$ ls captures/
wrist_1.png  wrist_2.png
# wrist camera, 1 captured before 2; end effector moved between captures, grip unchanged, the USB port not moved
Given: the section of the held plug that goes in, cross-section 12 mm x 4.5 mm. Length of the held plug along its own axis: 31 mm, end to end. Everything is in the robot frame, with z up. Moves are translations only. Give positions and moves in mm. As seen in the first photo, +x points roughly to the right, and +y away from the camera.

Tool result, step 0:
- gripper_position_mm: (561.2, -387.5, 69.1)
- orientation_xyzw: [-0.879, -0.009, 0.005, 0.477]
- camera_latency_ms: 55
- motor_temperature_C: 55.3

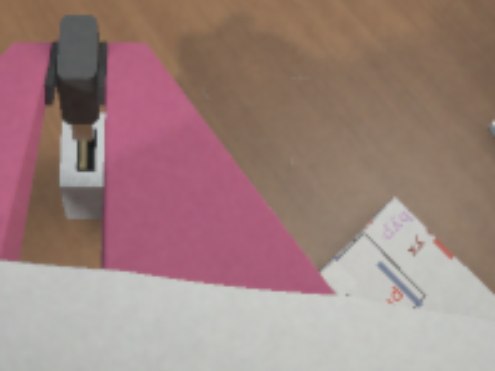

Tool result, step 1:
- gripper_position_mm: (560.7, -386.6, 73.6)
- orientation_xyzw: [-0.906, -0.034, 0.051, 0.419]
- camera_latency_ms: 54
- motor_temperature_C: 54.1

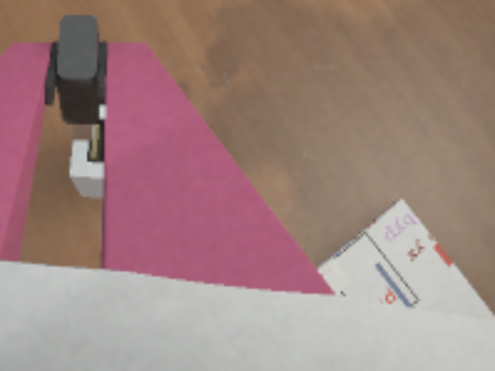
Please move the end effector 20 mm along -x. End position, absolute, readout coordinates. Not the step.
(540.7, -386.6, 73.6)
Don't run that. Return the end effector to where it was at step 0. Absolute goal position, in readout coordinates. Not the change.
(561.2, -387.5, 69.1)
